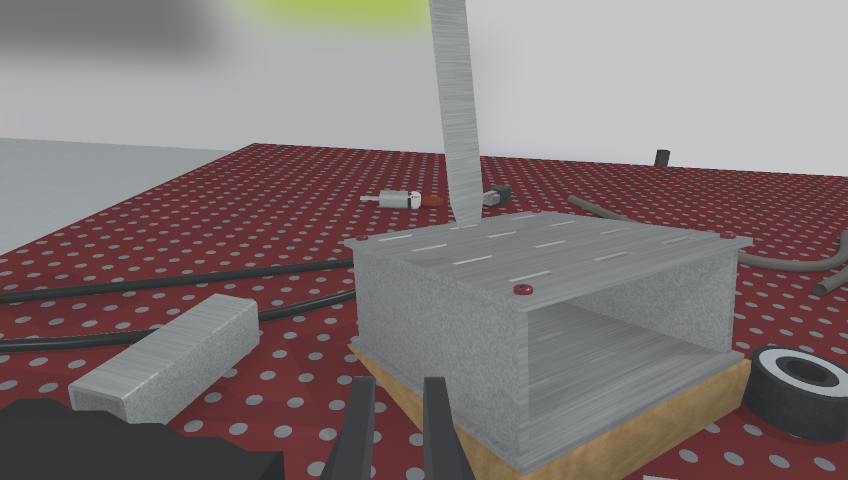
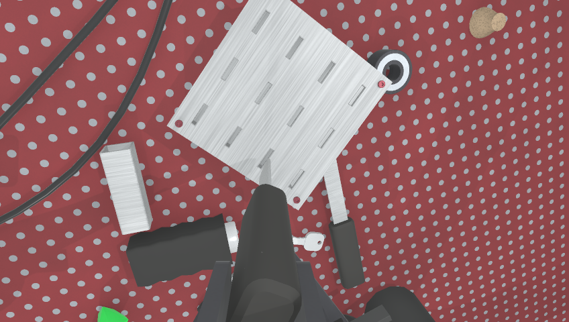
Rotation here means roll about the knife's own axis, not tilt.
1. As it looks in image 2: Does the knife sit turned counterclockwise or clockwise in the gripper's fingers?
clockwise
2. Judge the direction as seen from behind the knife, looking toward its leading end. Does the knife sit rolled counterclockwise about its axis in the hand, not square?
no
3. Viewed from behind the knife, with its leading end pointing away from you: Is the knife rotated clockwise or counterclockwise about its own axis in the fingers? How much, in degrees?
clockwise, 22°
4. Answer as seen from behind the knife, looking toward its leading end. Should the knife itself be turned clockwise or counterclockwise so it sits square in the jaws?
counterclockwise
